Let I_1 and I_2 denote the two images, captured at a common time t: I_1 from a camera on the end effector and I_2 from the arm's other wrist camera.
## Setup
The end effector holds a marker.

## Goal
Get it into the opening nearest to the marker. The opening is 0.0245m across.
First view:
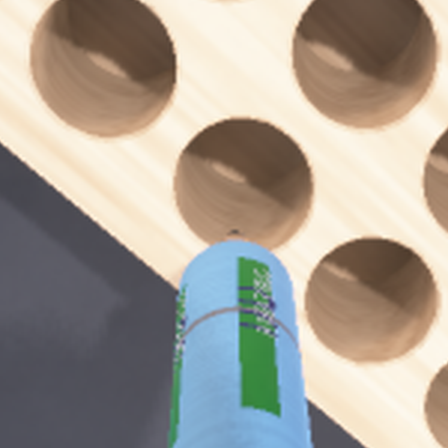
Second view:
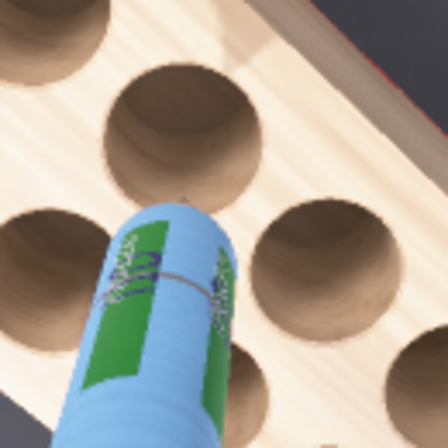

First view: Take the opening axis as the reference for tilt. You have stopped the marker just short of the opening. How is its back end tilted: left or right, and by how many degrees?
Right, 3°

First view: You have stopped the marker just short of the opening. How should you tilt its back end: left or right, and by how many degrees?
Left, 3°
